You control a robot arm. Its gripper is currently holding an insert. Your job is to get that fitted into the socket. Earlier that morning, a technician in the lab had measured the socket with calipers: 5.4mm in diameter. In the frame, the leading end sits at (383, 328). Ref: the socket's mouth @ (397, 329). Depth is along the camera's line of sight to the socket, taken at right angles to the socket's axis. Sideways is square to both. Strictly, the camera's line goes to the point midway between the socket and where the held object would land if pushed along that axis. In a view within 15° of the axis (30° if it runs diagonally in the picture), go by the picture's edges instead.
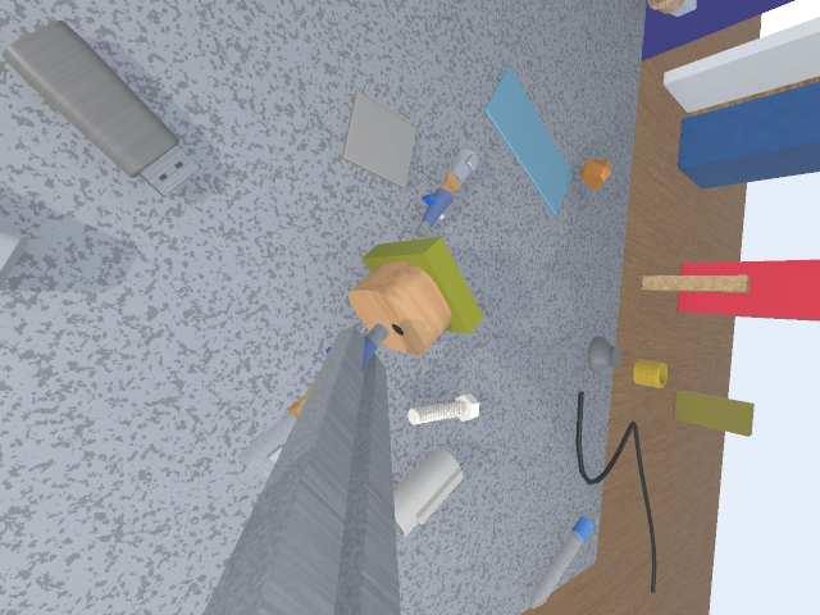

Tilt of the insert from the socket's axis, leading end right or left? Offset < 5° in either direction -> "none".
none
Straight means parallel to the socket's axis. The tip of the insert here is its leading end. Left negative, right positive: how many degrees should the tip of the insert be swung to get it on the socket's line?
2°
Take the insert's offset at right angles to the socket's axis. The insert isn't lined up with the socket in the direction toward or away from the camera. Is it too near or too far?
Too near
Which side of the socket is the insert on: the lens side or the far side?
the lens side
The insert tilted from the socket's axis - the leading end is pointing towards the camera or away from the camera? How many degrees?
1° towards
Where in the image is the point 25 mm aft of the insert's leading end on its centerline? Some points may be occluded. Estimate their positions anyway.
(328, 389)
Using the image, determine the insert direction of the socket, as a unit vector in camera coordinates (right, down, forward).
[0.61, -0.65, 0.45]
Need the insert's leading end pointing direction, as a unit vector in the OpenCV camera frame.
[0.60, -0.67, 0.44]
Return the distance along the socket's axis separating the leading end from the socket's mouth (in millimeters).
15
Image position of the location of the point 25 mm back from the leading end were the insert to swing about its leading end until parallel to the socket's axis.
(326, 387)
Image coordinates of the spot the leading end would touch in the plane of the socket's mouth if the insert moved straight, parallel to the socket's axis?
(411, 299)
